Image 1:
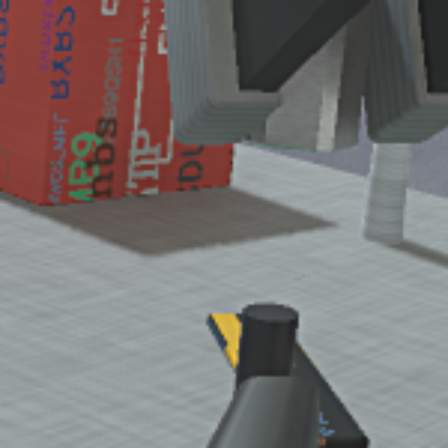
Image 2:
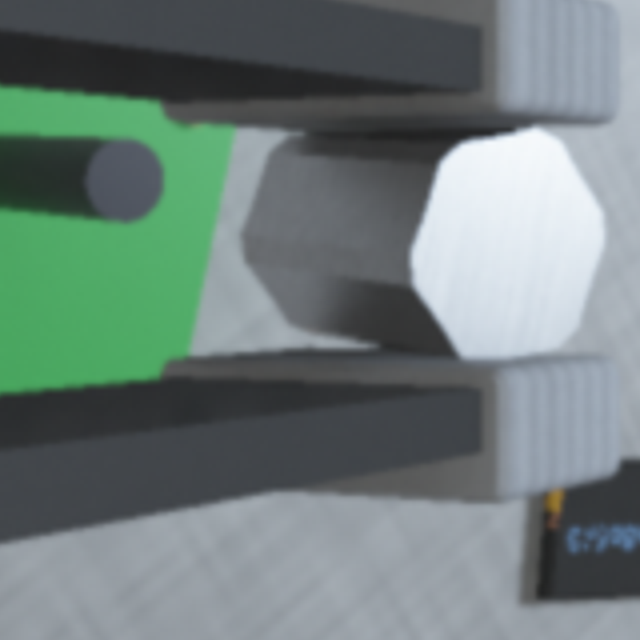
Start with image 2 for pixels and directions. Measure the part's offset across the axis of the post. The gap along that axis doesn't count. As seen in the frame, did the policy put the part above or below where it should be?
Below

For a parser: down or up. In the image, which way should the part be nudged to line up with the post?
up

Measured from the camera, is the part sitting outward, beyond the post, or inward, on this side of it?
Outward

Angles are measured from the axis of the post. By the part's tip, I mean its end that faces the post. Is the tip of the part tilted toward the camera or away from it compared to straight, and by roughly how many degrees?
Toward the camera, 2°
